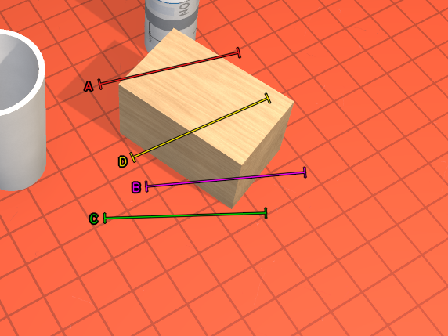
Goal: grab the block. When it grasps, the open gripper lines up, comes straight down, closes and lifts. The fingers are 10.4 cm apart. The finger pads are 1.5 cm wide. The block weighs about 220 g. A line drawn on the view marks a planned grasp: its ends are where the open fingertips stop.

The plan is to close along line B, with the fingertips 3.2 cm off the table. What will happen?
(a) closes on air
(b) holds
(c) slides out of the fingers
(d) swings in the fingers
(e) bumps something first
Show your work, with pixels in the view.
Open fingertips: (146, 186) and (304, 172)
Way in: clear.
The fingers overlap it by 2.9 cm from their tips.
They meet a corner or a slope.
That's too steep for friction to hold.
Answer: c
